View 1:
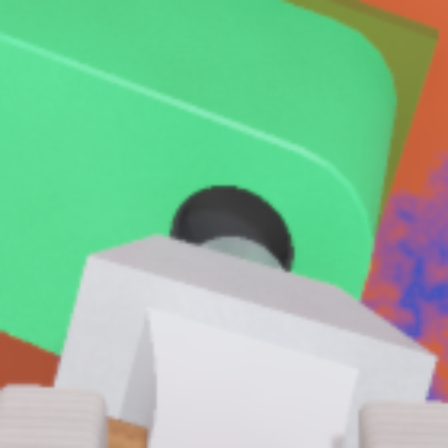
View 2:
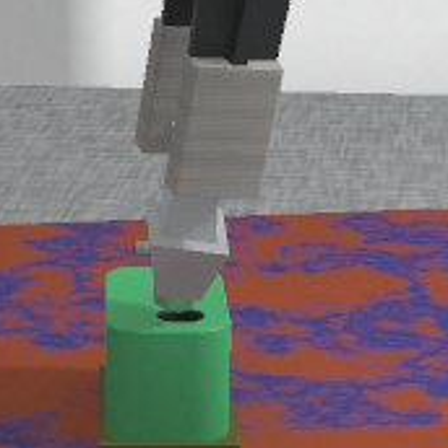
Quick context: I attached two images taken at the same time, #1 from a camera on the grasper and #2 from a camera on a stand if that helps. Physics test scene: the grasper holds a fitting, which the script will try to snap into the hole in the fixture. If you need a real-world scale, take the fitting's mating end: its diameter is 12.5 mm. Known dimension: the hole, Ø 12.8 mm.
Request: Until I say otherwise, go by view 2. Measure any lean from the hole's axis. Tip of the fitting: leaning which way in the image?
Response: Left
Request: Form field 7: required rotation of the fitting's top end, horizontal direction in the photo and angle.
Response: Left, 9°
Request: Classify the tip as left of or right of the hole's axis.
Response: Left
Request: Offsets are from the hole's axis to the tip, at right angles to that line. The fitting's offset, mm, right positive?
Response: -2.2 mm
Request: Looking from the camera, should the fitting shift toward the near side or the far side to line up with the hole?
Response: Far side
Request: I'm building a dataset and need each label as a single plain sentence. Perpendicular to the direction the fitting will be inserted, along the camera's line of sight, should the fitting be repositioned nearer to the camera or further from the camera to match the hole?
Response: It should be repositioned further from the camera.
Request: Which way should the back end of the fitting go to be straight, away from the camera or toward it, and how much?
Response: Away from the camera, 8 degrees.
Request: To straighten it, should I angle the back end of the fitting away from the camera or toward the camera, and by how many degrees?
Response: Away from the camera, 8 degrees
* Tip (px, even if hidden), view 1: [231, 290]
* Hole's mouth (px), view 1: [231, 245]
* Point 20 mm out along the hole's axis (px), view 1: [195, 356]
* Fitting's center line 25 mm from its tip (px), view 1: [231, 423]
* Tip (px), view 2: [173, 302]
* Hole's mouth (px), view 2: [180, 315]
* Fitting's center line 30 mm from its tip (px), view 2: [189, 207]
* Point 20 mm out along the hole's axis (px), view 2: [181, 249]
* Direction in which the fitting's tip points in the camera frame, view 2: [-0.13, 0.92, 0.36]
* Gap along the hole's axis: 4.5 mm
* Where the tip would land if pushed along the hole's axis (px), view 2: [173, 317]
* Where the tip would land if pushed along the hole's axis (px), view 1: [238, 267]
